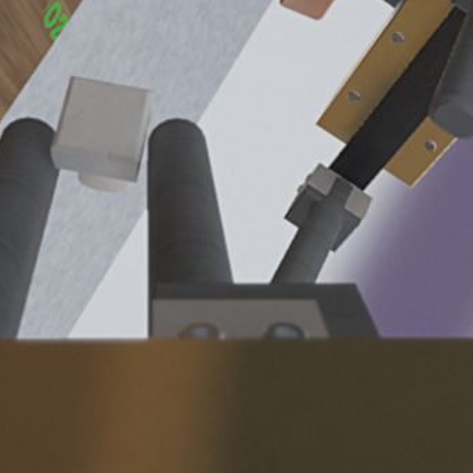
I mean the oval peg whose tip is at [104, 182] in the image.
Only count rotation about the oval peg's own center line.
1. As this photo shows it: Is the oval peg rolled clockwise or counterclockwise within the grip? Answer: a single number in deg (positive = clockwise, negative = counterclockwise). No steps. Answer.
10
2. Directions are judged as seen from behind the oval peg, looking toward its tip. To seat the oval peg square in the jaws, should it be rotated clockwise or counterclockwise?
counterclockwise
